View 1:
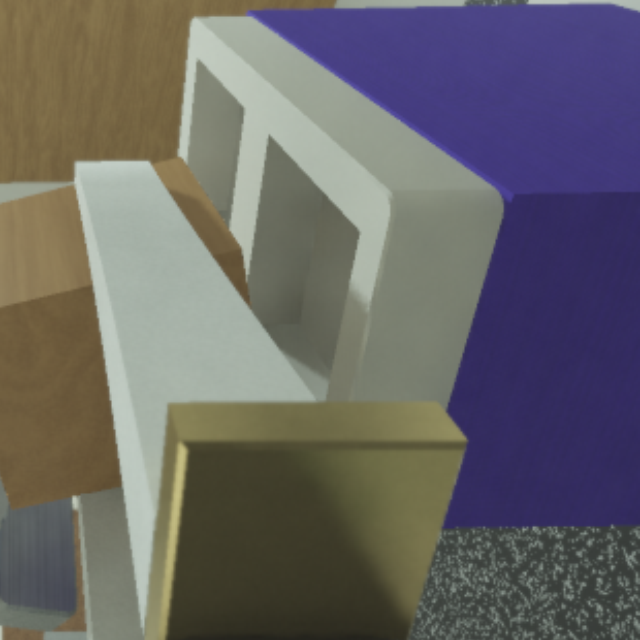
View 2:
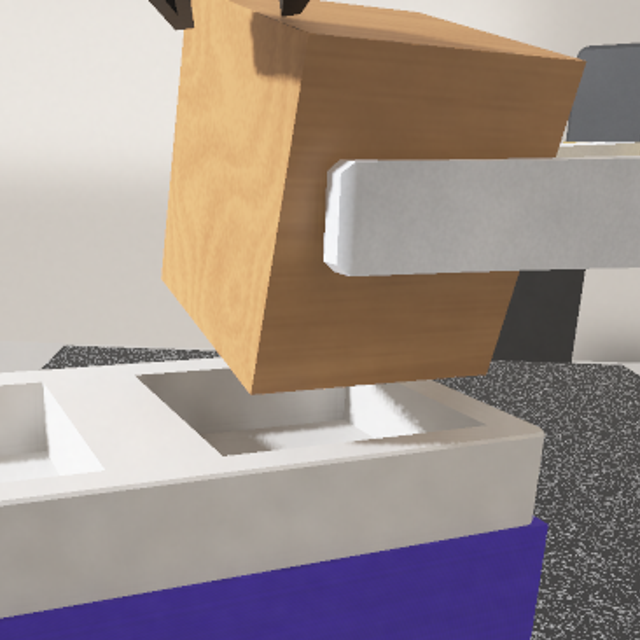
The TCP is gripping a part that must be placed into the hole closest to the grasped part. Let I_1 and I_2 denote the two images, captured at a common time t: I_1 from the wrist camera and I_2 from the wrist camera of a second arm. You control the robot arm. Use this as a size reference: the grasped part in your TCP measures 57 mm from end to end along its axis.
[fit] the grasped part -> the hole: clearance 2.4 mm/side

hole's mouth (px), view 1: [289, 287]
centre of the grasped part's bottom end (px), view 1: [224, 295]
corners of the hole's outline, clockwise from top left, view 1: [268, 133], [360, 231], [312, 462], [241, 325]
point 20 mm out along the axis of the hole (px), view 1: [200, 288]
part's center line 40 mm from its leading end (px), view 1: [51, 337]
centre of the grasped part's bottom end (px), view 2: [315, 324]
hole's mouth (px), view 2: [297, 398]
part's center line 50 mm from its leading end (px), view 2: [366, 63]
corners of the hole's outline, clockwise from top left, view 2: [133, 375], [347, 359], [487, 425], [223, 456]
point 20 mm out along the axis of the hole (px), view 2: [302, 302]
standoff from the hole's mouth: 15.4 mm
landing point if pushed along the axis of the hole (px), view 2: [311, 397]
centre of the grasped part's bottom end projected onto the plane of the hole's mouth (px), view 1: [293, 294]
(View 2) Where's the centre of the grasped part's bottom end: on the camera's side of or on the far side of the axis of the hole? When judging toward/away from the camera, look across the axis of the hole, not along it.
far side
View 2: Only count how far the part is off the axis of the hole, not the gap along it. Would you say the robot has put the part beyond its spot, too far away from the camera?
Yes
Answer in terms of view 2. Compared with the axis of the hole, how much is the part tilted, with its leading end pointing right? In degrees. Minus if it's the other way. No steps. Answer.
-7
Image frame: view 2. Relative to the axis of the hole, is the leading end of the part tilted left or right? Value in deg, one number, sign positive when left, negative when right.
7
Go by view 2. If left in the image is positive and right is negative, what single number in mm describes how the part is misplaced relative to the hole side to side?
-2.8 mm
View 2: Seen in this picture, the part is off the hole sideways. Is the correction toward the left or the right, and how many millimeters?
Toward the left, 2.8 mm
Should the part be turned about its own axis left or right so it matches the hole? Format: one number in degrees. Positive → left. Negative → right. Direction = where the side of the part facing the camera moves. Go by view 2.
1
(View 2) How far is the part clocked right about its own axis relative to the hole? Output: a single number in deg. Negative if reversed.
1
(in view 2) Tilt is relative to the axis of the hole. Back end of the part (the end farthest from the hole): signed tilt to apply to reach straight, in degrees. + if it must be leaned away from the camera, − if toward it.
13°
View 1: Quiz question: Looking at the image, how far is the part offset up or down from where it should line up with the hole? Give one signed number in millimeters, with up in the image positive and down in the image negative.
-1.6 mm
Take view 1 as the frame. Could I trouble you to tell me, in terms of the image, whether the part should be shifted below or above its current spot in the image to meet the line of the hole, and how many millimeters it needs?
Above, 1.6 mm
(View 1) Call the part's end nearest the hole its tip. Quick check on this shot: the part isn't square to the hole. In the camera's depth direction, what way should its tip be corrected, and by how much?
Away from the camera, 7°
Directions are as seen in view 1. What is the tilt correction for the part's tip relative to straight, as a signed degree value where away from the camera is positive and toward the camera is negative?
+7°
